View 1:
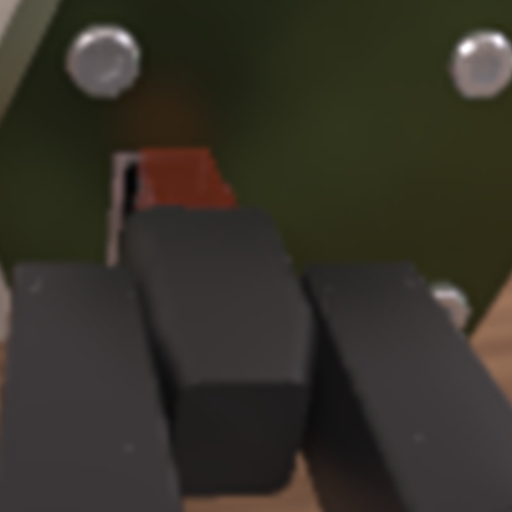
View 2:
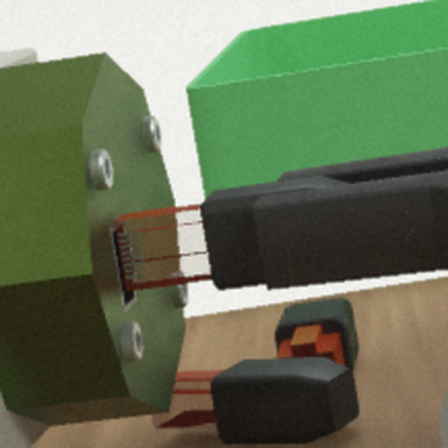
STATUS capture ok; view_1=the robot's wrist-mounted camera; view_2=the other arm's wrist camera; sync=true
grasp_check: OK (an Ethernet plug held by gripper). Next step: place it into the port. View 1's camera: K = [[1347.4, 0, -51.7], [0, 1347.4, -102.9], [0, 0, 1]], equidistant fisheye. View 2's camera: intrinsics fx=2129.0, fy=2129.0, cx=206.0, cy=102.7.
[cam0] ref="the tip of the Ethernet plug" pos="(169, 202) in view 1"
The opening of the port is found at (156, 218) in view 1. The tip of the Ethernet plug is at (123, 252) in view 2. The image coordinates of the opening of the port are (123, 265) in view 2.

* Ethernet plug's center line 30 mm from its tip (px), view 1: (218, 374)
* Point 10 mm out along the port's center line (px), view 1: (169, 268)
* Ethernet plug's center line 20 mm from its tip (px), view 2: (243, 236)
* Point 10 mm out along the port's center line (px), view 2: (183, 257)
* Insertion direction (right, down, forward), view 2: [-0.97, 0.14, 0.21]
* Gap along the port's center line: 0.2 mm
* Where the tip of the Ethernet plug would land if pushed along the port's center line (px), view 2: (123, 252)
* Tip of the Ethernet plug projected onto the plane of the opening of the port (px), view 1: (169, 201)

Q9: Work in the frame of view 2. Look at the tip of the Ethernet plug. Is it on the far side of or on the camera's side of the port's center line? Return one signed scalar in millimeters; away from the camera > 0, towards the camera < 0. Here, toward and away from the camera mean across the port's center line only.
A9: 0.8

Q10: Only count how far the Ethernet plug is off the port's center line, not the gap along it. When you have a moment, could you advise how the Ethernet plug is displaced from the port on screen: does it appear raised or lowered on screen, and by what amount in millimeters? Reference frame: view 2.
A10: Raised, 2.0 mm

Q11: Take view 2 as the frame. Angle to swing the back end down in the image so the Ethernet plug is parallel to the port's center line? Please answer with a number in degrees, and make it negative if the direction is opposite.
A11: 0

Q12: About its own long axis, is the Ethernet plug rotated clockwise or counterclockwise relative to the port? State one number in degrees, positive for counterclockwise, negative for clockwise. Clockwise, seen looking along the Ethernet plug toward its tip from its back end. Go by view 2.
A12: 0

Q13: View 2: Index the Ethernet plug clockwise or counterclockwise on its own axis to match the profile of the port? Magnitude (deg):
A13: 0°

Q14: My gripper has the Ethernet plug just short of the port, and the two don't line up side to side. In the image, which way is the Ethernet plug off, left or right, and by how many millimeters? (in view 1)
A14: Right, 1.6 mm
